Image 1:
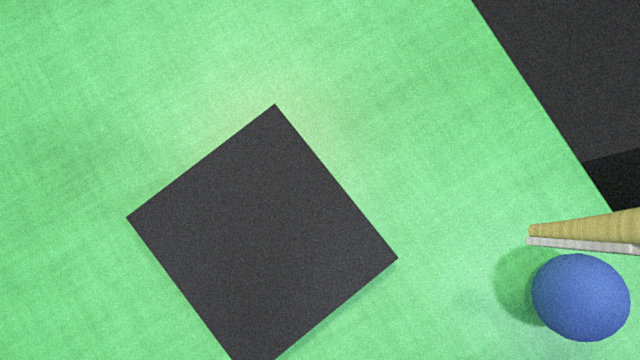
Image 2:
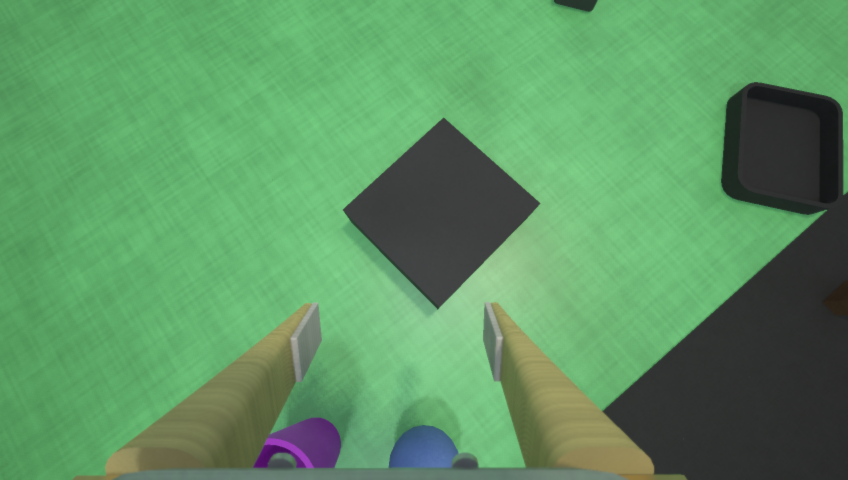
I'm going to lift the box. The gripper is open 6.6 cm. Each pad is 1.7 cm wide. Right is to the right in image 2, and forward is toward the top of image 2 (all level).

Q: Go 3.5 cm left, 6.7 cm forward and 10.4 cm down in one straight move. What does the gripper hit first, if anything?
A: Nothing
